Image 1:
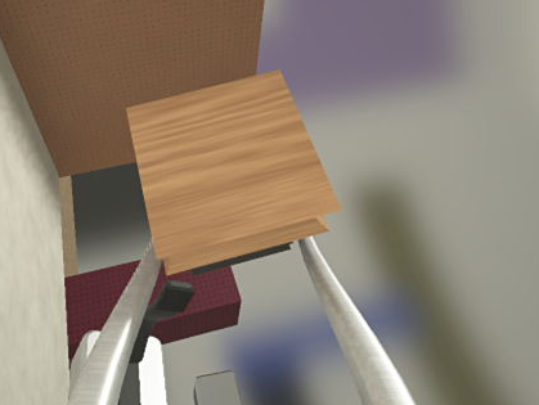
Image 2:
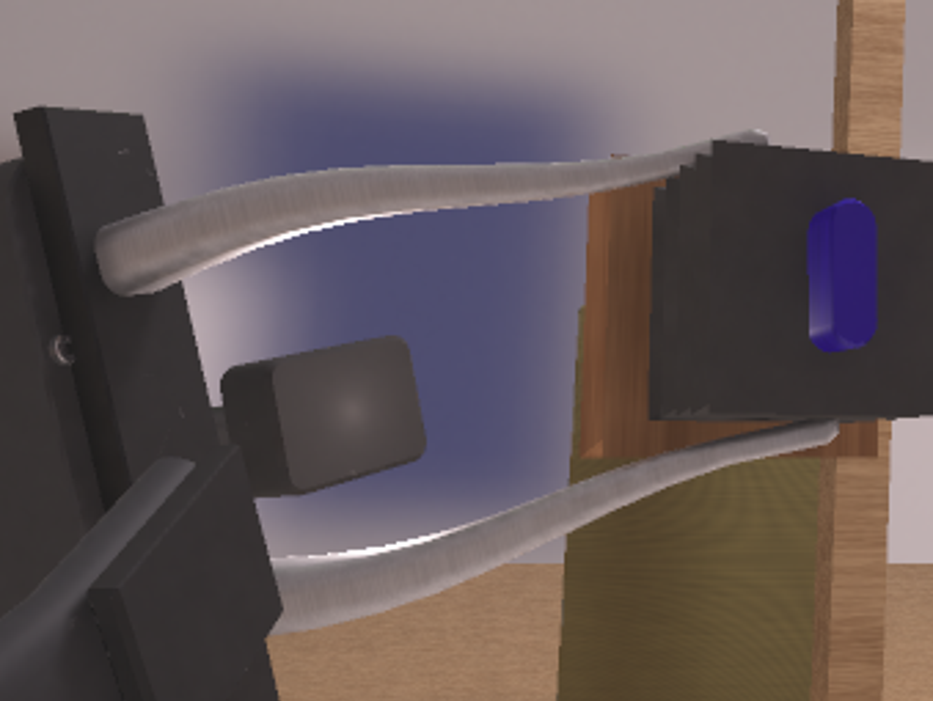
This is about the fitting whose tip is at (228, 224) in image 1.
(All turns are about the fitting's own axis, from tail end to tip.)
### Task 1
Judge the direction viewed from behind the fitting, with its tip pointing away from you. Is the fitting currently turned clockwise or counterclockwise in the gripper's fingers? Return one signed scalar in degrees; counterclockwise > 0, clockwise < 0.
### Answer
16
